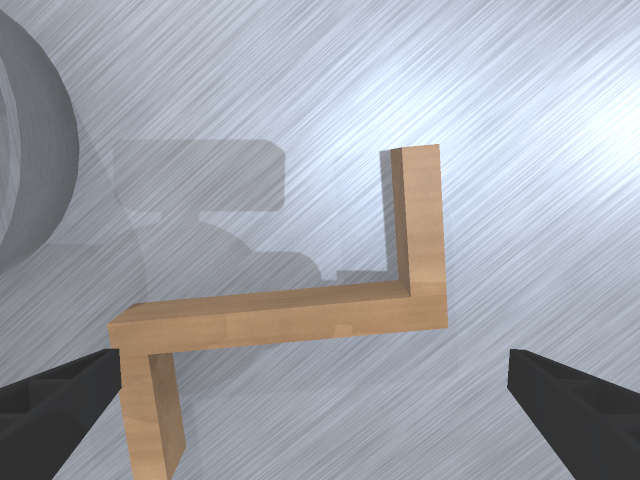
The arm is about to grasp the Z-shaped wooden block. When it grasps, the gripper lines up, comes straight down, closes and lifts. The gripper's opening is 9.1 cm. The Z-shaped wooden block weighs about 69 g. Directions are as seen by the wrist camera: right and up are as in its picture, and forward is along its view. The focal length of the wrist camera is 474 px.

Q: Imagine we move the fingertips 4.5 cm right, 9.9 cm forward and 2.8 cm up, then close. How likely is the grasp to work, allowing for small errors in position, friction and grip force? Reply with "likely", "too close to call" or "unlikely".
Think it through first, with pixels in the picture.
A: Open fingertips: (315, 244) and (520, 244)
Their height above the table: 1.2 cm
Way in: clear.
The fingers overlap it by 1.7 cm from their tips.
Width at the pads: 1.5 cm
Once gripped, the pads press on it head-on.
Weight: about 69 g
Center of mass: (280, 315), 6.8 cm horizontally from the middle of where it's gripped
The pads can hold that.
Answer: likely
